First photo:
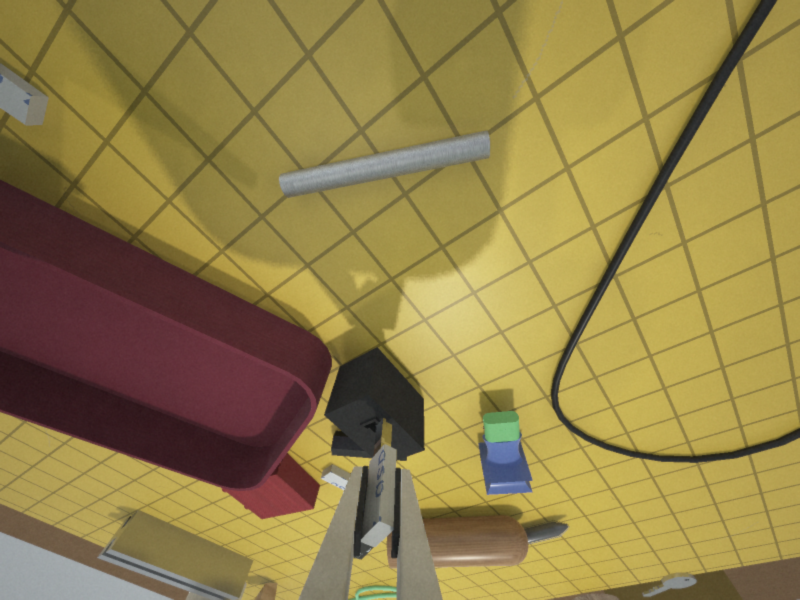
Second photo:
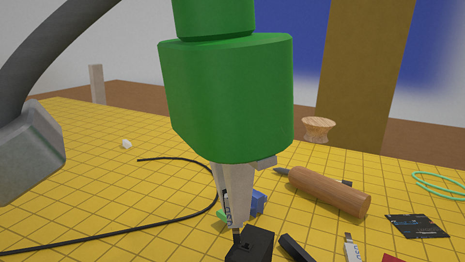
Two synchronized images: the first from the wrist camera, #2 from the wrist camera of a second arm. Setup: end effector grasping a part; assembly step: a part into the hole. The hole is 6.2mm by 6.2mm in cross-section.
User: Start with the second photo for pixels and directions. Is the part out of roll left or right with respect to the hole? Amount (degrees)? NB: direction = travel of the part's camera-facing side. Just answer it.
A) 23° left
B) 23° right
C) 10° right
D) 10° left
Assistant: B
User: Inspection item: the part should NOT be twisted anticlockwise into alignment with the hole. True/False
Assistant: True
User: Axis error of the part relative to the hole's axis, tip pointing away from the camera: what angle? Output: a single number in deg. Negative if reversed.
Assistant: +3
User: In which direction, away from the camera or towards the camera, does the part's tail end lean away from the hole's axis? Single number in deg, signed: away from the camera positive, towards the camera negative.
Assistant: -3
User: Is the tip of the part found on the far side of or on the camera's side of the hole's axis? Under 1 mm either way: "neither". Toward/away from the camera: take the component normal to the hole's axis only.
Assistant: Far side
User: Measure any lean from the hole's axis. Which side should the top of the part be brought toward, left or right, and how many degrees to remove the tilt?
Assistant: Right, 8°
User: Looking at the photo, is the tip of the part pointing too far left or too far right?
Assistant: It's pointing too far right.
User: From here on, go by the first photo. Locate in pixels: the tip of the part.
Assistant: (385, 423)
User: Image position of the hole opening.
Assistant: (373, 427)
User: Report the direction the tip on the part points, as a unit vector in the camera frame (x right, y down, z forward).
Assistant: [0.00, -0.37, 0.93]
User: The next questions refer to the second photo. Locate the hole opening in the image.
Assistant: (246, 245)
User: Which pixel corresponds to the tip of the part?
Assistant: (237, 242)
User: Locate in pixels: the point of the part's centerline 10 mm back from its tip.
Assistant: (236, 231)
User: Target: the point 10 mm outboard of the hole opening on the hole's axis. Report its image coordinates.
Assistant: (246, 235)
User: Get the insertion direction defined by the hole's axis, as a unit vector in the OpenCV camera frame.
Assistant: [-0.05, 0.94, 0.34]
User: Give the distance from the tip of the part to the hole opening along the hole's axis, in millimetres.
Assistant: 1.3 mm
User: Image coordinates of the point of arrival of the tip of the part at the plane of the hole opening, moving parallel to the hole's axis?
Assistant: (237, 243)
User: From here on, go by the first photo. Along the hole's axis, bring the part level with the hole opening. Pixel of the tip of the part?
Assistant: (385, 421)
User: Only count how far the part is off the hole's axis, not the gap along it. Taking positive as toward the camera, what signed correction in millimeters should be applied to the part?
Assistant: -5.3 mm
